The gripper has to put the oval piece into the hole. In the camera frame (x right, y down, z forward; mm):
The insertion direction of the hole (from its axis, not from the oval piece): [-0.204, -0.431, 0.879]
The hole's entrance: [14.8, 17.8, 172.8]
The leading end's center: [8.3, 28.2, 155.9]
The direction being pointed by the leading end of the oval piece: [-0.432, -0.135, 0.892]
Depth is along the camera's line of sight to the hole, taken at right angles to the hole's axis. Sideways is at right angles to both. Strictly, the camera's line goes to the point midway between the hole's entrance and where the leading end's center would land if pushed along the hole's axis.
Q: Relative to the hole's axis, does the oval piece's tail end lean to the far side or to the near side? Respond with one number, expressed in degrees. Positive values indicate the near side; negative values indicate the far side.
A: 9
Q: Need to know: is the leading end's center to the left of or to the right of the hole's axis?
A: left
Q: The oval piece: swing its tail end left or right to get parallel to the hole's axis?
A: left
